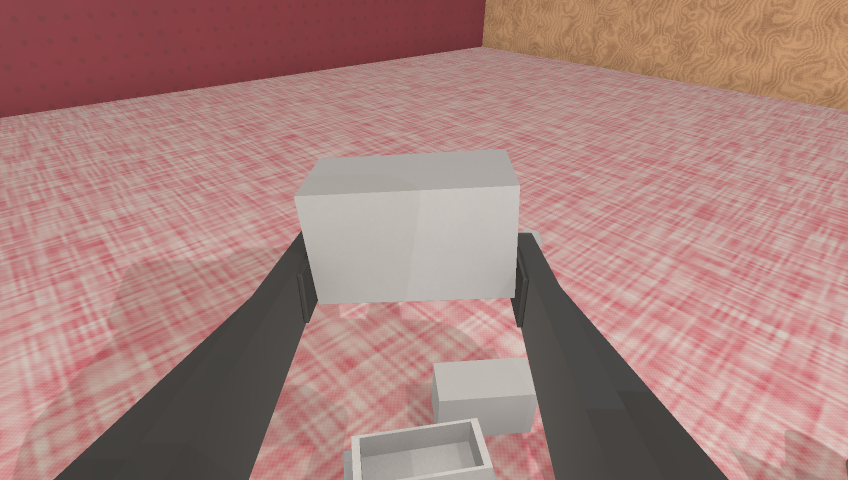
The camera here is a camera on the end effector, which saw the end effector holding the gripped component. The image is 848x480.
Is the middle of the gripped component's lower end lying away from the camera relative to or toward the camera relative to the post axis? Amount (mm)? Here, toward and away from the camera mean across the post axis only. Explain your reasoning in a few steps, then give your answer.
Lower end at (417, 275), post at (420, 451)
Gap along the axis ≈ 49.1 mm
Pushed straight on, it lands at (415, 417)
Its miss has a component of 33.9 px away from the camera
Scale that way ≈ 3.36 px/mm
Offset = 33.9 / 3.36 = 10.1 mm
Final answer: Away, 10.1 mm
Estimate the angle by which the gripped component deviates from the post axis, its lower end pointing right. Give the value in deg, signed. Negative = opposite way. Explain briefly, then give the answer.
Lower end at (417, 275)
20 mm back along its center line: (410, 191)
If it were straight, that would be at (418, 192)
The difference has a component of 8.5 px left
At about 5.11 px/mm, that's 8.5 / 5.11 = 1.7 mm
Its tail end leans asin(1.7 / 20) = 5° that way, so its lower end points right
Final answer: 5
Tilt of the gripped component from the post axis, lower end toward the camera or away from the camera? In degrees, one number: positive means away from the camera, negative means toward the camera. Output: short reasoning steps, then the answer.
Lower end at (417, 275)
20 mm back along its center line: (410, 191)
If it were straight, that would be at (418, 192)
The difference has a component of 1.5 px away from the camera
At about 2.26 px/mm, that's 1.5 / 2.26 = 0.7 mm
Its tail end leans asin(0.7 / 20) = 2° that way, so its lower end points toward the camera
Final answer: -2
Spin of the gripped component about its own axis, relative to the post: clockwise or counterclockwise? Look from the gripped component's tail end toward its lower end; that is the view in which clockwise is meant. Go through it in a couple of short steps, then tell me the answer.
Across its lower end, its midline runs from (329, 278) to (508, 271)
Matched to the post, that would run from (327, 289) to (503, 261)
So it's rolled about 12° clockwise
Final answer: Clockwise
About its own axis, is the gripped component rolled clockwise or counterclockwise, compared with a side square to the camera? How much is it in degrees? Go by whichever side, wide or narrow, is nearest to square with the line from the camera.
Clockwise, 5°
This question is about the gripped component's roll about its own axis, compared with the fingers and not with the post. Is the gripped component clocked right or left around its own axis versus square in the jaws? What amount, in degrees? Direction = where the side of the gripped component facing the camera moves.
0°
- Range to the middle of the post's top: 12.7 cm
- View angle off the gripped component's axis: 55°
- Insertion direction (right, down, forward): [-0.02, 0.85, 0.53]
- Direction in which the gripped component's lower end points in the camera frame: [0.06, 0.86, 0.50]
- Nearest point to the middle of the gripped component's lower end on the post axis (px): (423, 305)
